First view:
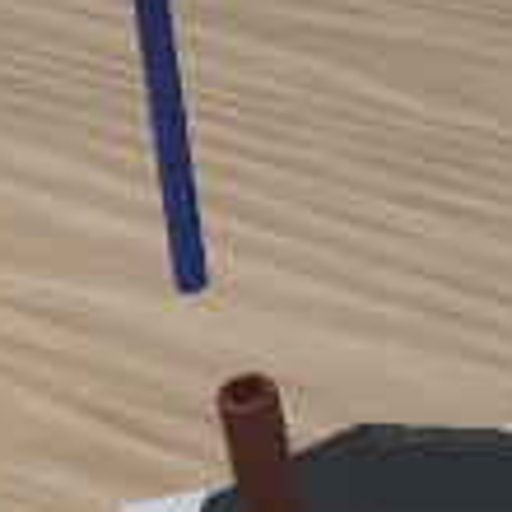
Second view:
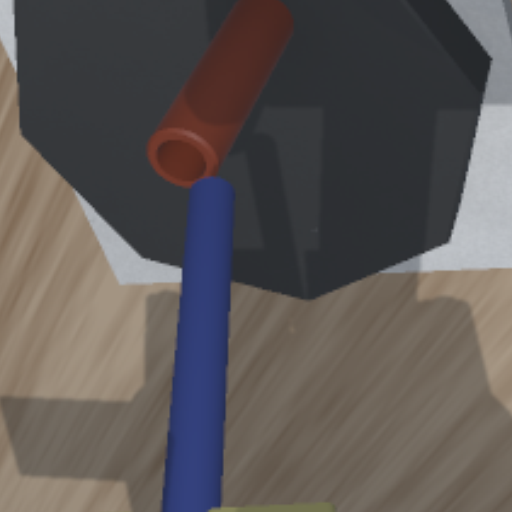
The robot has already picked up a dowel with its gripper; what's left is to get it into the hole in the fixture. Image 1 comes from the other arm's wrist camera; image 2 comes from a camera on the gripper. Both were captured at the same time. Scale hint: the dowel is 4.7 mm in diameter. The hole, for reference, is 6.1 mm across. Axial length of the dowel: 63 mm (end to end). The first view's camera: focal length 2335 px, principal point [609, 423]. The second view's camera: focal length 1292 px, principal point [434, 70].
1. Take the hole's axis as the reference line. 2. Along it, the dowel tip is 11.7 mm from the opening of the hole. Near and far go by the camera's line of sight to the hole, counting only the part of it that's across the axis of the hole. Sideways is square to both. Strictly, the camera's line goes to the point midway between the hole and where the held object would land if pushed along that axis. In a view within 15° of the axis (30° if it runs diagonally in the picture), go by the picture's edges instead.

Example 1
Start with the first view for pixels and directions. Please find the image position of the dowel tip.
[192, 289]
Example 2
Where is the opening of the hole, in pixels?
[245, 390]
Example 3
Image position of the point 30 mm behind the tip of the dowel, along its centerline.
[162, 79]
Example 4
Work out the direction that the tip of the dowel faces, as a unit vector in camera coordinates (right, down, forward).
[0.07, 0.92, 0.38]
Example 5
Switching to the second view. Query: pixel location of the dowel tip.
[212, 190]
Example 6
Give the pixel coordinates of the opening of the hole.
[181, 160]
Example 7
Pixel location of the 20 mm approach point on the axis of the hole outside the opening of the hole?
[111, 278]
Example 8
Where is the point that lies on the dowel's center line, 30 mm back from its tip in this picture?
[197, 415]
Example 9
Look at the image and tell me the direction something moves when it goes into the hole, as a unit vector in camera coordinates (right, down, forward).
[0.20, -0.56, 0.81]
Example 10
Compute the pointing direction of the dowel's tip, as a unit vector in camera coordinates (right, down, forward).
[-0.10, -0.57, 0.82]
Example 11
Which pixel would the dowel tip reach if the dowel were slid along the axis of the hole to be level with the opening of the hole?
[247, 124]
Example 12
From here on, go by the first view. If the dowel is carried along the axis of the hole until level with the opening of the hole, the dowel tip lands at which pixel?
[208, 355]
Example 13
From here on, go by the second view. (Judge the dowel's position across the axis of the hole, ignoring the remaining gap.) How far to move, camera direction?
9.8 mm away from the camera.
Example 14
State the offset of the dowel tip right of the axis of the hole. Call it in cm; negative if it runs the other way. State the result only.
0.45
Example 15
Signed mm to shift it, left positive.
4.5 mm
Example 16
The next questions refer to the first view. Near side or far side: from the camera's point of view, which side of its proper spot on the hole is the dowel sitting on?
Far side
